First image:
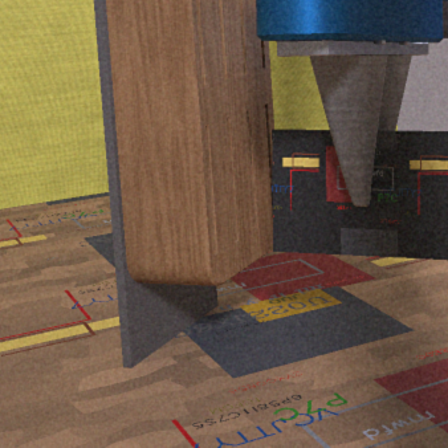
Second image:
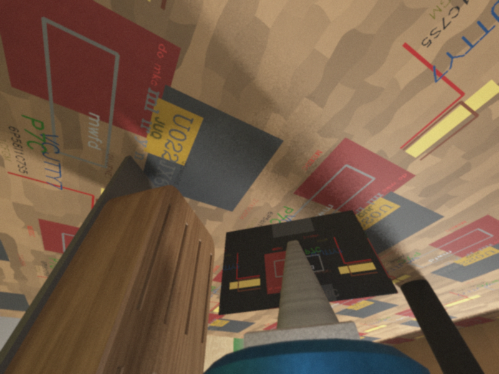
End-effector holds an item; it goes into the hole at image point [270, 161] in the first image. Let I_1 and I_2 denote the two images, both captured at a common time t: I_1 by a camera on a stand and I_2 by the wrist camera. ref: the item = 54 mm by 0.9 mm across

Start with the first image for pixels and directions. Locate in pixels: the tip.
(272, 190)
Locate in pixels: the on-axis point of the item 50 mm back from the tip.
(378, 193)
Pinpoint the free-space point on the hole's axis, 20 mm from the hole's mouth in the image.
(308, 161)
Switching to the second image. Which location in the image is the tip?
(222, 267)
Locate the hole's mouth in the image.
(157, 246)
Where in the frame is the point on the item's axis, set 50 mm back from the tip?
(305, 254)
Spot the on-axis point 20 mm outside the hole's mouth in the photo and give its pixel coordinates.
(195, 239)
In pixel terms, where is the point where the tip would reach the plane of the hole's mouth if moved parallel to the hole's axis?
(194, 271)
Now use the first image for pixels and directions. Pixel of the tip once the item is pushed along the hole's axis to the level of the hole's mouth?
(234, 189)
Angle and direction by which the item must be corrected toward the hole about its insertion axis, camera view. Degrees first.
6° counterclockwise
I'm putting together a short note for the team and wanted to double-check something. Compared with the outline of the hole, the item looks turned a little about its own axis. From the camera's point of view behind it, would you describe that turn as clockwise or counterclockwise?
Clockwise
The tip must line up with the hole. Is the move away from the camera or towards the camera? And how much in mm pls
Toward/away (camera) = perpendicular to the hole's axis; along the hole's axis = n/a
away, 37.0 mm
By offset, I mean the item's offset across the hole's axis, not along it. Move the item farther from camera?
Yes
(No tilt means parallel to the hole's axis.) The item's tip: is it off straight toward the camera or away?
Away, by 2°.
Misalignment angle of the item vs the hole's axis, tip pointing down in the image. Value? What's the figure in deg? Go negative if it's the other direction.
-1
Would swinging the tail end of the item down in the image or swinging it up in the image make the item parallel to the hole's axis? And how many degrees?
up, 1 deg
